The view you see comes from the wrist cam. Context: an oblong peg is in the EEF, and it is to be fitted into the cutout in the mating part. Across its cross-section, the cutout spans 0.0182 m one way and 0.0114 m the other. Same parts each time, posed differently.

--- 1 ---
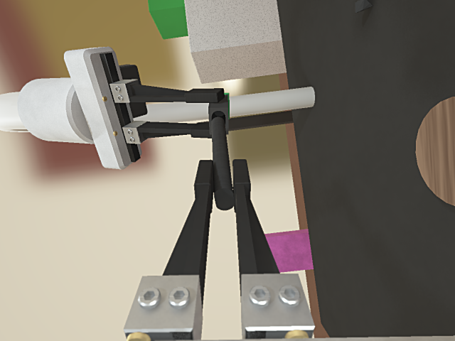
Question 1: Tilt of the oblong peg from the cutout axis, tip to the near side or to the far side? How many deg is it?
near side, 8 degrees

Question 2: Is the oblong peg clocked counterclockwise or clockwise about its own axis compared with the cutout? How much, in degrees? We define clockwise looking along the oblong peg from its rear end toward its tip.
counterclockwise, 6 degrees

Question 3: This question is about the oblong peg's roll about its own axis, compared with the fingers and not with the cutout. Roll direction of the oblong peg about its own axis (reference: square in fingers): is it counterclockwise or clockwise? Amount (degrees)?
counterclockwise, 6 degrees

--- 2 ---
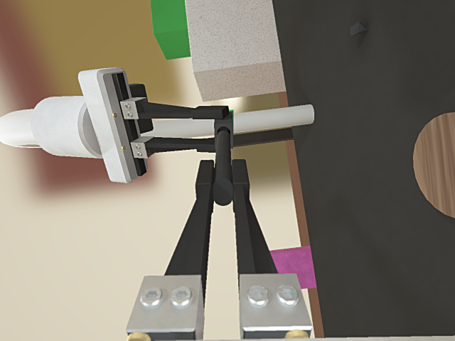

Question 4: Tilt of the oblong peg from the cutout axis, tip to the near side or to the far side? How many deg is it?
0 degrees

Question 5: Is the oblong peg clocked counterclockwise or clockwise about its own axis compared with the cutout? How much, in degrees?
0 degrees

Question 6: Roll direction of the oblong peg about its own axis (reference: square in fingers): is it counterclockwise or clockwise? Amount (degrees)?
0 degrees

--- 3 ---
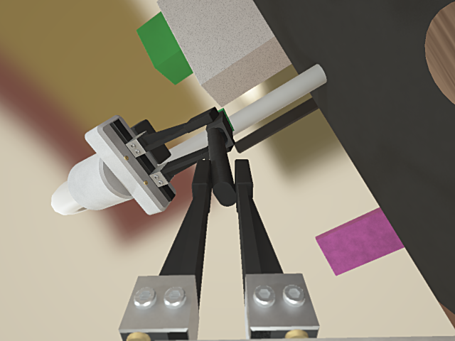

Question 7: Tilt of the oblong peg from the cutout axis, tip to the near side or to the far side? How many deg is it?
near side, 3 degrees

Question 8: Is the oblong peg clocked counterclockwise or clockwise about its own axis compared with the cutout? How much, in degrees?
counterclockwise, 2 degrees

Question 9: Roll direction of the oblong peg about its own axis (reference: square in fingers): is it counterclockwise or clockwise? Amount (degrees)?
counterclockwise, 26 degrees

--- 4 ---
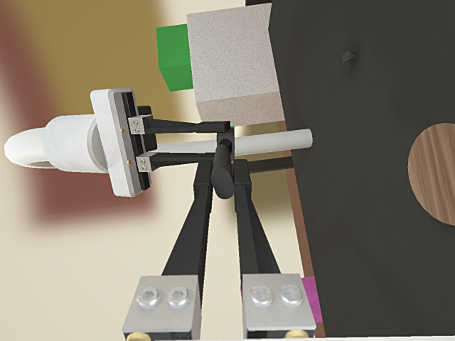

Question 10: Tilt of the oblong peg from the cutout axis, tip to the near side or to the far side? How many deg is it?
far side, 5 degrees

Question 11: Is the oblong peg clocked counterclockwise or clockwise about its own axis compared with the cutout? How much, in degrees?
counterclockwise, 18 degrees

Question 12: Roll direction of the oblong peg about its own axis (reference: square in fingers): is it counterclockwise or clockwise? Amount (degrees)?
counterclockwise, 18 degrees

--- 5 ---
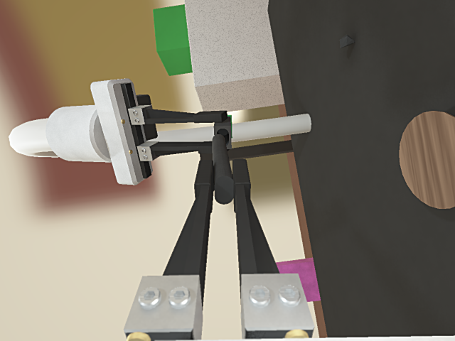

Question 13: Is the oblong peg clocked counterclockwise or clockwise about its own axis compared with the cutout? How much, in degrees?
clockwise, 3 degrees

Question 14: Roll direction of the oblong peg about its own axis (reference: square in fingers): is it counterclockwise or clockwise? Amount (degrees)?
clockwise, 2 degrees

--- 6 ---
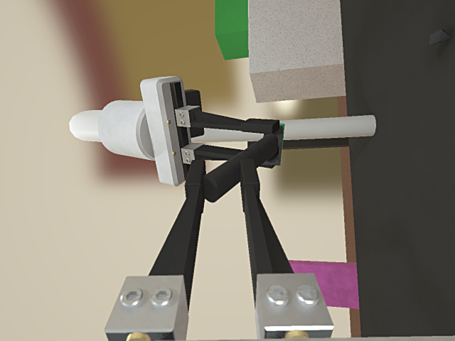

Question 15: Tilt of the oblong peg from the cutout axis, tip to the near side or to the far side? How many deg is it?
near side, 1 degree

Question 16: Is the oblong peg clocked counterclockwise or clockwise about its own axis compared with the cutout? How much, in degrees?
0 degrees

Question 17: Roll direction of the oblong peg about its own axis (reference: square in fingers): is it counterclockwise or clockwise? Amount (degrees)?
0 degrees

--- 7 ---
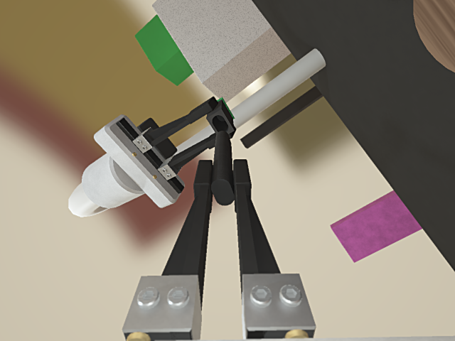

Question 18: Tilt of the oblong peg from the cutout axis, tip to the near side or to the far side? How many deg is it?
far side, 1 degree

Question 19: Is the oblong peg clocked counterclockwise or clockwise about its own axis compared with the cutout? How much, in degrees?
clockwise, 12 degrees

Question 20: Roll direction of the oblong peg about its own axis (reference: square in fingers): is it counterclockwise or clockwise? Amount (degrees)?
counterclockwise, 18 degrees

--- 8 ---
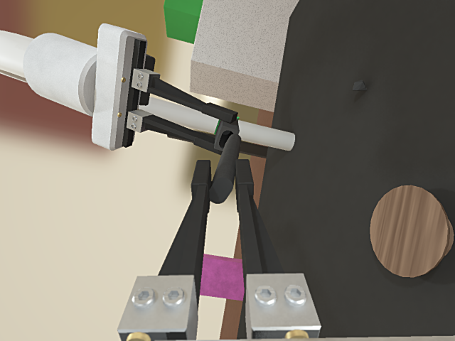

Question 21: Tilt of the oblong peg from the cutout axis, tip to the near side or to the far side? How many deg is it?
far side, 3 degrees

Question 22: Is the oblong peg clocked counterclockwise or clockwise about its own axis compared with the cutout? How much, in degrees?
clockwise, 10 degrees

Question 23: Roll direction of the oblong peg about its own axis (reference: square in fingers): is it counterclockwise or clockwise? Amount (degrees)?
clockwise, 31 degrees
